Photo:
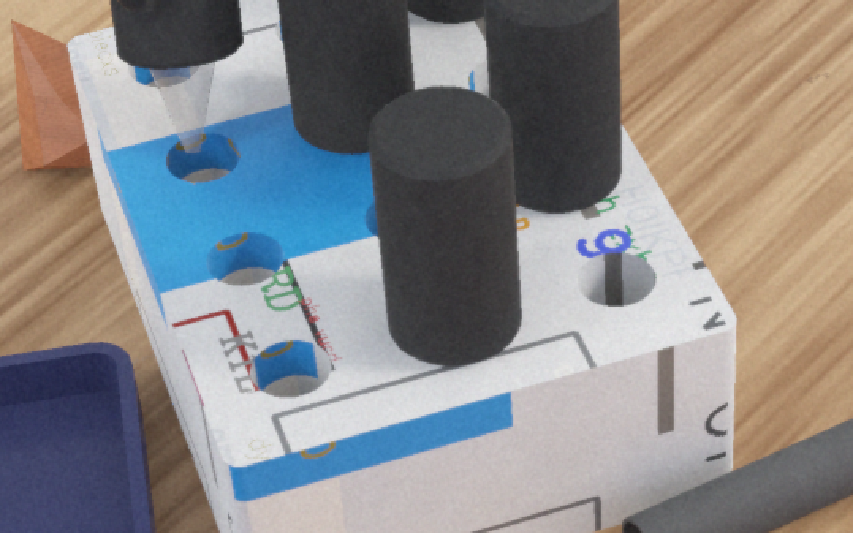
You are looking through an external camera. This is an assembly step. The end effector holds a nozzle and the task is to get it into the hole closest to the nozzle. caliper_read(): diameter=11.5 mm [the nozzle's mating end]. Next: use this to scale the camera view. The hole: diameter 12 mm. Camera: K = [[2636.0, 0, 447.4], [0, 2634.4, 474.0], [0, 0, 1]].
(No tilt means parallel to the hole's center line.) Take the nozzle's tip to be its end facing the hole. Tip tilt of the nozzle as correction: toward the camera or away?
As correction, the tip should be tilted 23° away from the camera.
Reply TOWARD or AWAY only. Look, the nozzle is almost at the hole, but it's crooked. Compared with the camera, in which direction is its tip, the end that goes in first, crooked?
TOWARD
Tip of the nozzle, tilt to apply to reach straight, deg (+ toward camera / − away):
-23°
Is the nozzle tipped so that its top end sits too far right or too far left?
right
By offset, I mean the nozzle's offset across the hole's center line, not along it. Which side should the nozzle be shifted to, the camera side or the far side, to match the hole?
The camera side, 1.2 mm.
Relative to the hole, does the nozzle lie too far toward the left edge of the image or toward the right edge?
It lies too far toward the left edge.
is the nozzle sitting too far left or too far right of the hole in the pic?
too far left
